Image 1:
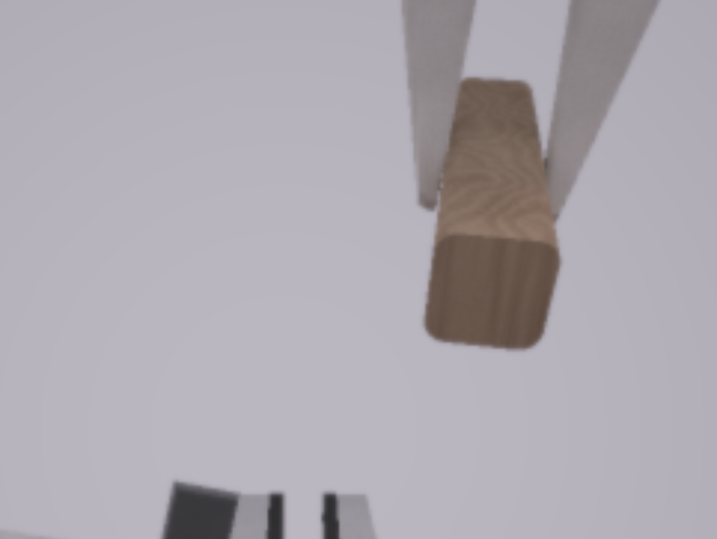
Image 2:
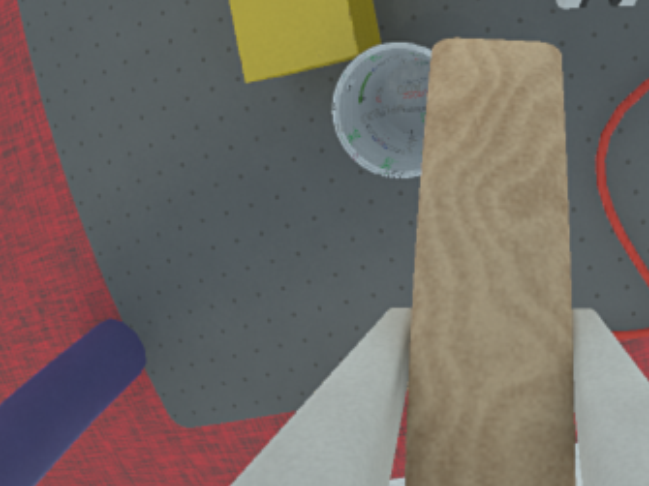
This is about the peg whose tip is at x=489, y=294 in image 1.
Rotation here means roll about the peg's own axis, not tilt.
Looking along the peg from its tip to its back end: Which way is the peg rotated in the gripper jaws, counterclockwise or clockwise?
counterclockwise

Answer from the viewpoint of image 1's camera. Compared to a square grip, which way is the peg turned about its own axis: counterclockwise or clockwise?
counterclockwise

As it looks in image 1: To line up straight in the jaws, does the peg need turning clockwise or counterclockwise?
clockwise
